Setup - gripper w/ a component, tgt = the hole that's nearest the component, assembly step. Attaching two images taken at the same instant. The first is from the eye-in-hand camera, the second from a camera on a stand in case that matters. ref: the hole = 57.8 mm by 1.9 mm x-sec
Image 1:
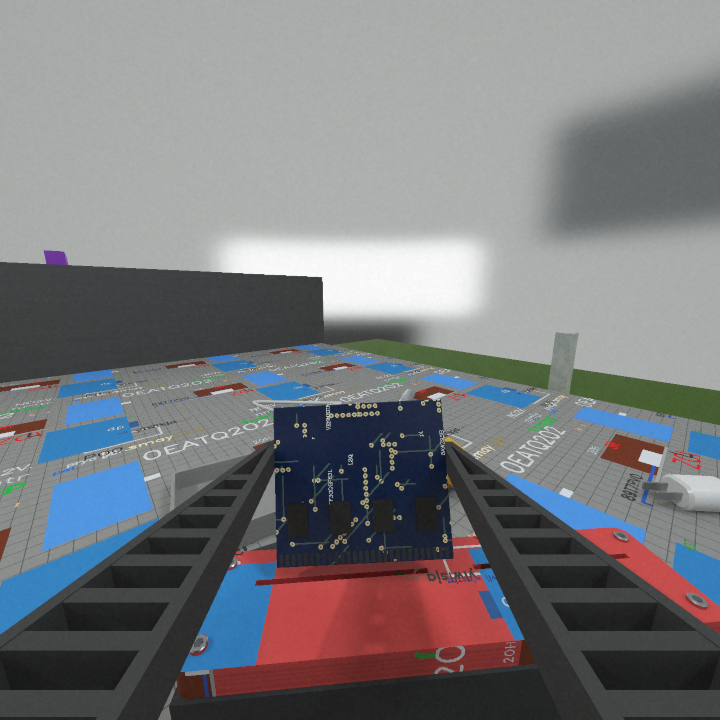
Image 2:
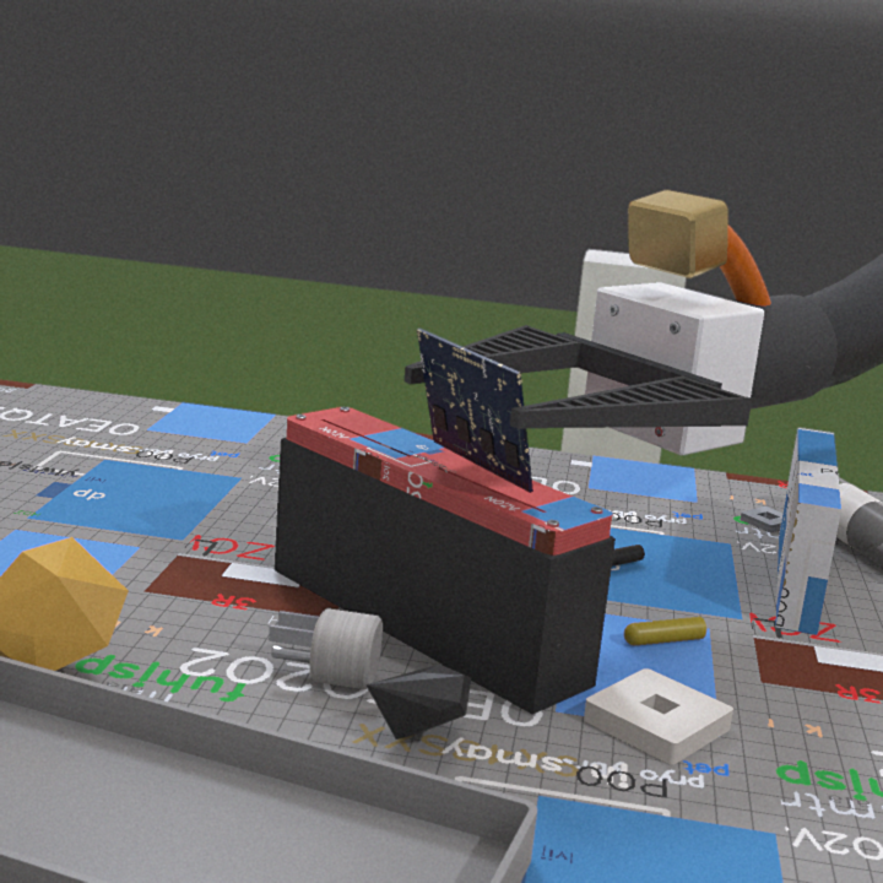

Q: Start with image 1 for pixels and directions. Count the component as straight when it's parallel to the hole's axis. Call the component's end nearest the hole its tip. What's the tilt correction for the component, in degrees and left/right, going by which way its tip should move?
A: 3° left

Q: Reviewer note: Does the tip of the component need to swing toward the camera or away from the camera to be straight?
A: The tip needs to swing 18° away from the camera.

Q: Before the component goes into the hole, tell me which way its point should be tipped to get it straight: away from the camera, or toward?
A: Away

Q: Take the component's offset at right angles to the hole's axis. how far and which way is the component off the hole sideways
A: 7.2 mm right

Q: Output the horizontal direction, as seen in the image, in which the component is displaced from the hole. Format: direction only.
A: right

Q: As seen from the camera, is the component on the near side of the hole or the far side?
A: near

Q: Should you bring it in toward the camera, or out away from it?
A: Out away from it

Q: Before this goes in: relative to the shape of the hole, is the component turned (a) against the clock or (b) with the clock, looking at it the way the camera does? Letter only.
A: b

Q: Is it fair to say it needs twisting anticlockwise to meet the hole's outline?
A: Yes
